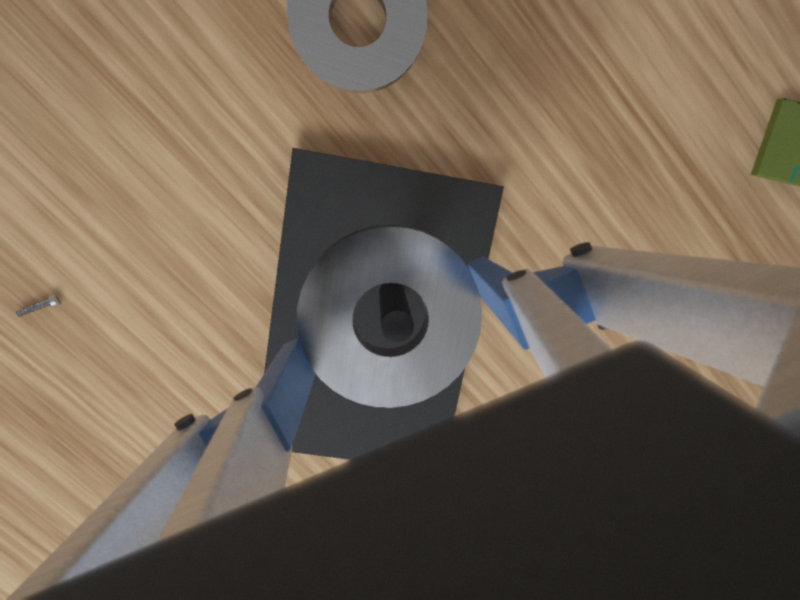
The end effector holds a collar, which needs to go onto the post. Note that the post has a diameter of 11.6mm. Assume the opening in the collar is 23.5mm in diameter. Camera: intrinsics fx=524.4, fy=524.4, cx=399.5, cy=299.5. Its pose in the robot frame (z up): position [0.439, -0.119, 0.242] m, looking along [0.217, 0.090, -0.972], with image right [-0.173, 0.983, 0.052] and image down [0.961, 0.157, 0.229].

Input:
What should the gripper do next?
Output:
Swing the collar's back end 3° to the left, pivoting on its leading end. Move the collar 8.8 mm away from the viewer. Then push it straight on.
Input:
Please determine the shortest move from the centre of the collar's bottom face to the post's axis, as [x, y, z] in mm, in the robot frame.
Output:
[7.6, 4.9, 0.0]
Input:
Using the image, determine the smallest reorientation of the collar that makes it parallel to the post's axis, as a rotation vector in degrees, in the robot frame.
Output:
[2, 1, 0]
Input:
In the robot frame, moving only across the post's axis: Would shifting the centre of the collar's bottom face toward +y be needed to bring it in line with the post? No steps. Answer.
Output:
yes
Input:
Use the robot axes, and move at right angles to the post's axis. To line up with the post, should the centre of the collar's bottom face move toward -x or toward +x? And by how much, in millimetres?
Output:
7.6 mm +x
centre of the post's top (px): (397, 326)
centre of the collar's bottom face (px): (388, 313)
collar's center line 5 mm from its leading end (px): (389, 317)
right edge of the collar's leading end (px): (474, 299)
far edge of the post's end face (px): (400, 342)
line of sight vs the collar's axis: 14°
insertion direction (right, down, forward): [-0.05, -0.23, 0.97]
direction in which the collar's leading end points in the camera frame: [-0.09, -0.21, 0.97]
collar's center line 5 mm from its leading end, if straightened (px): (389, 317)
